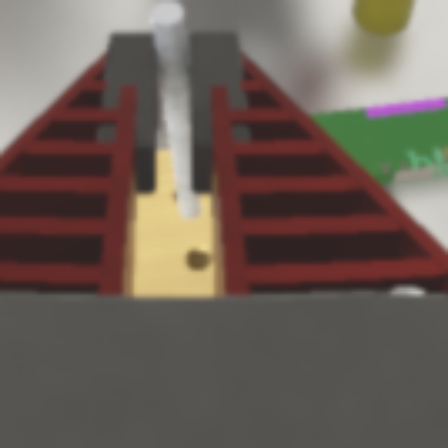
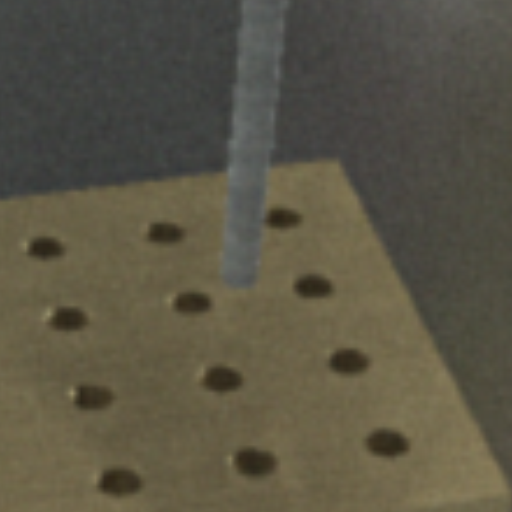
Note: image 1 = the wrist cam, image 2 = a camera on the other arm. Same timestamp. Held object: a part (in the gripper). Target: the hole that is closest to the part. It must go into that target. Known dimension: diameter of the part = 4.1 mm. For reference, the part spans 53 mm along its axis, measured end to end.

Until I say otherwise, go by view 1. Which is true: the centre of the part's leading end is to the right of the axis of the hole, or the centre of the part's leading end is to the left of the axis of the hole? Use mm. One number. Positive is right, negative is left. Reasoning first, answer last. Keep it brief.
Tip at [190, 209], hole at [197, 259]
Gap along the axis ≈ 15.6 mm
Pushed straight in, it lands at [191, 247]
Its miss has a component of 6.7 px left
Scale that way ≈ 5.17 px/mm
Offset = 6.7 / 5.17 = 1.3 mm
=> -1.3
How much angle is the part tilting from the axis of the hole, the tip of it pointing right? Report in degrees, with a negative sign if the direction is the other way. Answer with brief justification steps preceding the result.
Tip at [190, 209]
50 mm back along its center line: [168, 26]
If it were straight, that would be at [186, 26]
The difference has a component of 17.8 px left
At about 7.51 px/mm, that's 17.8 / 7.51 = 2.4 mm
Its top leans asin(2.4 / 50) = 3° that way, so its tip points right
=> 3
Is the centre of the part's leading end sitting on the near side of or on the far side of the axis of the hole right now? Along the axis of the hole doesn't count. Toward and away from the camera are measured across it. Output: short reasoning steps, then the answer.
View 1: tip at [190, 209], hole at [197, 259]
View 2: tip at [239, 278], hole at [222, 377]
Let g be the gap along the axis, d the offset away from view 1's camera, and s the offset to the right in view 1
s ≈ -1.3 mm
In view 1 it looks 9.1 mm out along the axis: 0.43 g + 0.9 d + 0.01 s = 9.1
In view 2 it looks 10.7 mm out along the axis: 0.79 g - 0.61 d - 0.06 s = 10.7
Solving: g = 15.5 mm, d = 2.7 mm
=> Far side
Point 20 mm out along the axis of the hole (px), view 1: [197, 209]
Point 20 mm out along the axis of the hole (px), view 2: [226, 230]
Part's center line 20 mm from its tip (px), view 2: [253, 116]
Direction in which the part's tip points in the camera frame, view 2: [-0.04, 0.74, 0.67]
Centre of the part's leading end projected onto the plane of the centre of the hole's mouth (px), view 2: [235, 391]
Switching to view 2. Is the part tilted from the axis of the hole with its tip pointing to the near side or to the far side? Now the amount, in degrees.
0°
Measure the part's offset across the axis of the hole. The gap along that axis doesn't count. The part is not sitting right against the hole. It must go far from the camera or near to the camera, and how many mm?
Far from the camera, by 2.5 mm.
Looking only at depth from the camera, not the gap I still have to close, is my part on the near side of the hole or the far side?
It's on the near side.
